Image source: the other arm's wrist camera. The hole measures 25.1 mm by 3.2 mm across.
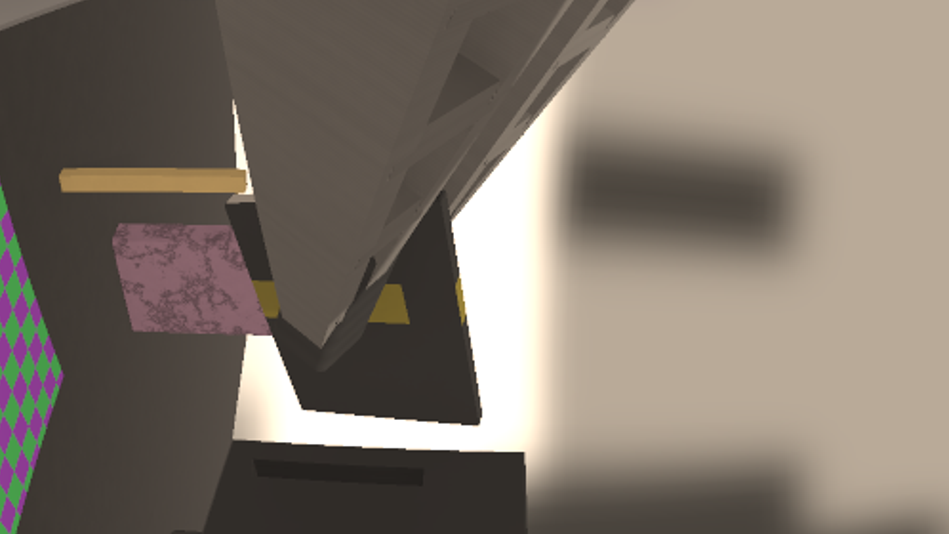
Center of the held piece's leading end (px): [389, 413]
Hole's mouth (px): [334, 472]
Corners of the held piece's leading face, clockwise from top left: [307, 399], [482, 414], [479, 427], [302, 411]
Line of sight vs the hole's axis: 40 degrees
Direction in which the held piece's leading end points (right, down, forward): [0.15, 0.77, 0.63]
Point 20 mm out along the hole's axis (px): [316, 369]
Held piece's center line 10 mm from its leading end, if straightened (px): [384, 354]
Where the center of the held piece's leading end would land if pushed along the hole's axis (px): [394, 474]
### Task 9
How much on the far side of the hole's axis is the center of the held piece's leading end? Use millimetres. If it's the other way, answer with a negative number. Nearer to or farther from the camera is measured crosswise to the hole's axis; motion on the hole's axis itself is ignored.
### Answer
-2
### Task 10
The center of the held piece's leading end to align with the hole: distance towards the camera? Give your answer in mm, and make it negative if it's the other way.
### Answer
-2
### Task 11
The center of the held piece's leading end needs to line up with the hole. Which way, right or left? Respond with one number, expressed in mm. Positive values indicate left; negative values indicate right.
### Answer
8
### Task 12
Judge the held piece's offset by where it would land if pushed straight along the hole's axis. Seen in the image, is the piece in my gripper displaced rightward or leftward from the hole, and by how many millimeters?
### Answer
Rightward, 8 mm
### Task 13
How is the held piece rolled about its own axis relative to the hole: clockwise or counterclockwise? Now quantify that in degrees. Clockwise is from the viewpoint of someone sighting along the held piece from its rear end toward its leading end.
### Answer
11 degrees clockwise
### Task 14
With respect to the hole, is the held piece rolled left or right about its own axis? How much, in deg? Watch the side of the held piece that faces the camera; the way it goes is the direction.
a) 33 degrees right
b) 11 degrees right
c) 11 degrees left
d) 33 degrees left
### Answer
c
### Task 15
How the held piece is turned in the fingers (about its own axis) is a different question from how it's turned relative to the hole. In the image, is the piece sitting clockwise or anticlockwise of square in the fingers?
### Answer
anticlockwise
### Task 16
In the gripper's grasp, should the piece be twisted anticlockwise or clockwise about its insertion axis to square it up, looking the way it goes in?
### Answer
Clockwise
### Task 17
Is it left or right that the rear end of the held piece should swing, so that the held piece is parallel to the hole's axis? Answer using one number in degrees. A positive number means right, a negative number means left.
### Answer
8
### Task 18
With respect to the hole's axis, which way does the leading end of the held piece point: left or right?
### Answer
Right
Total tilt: 8 degrees
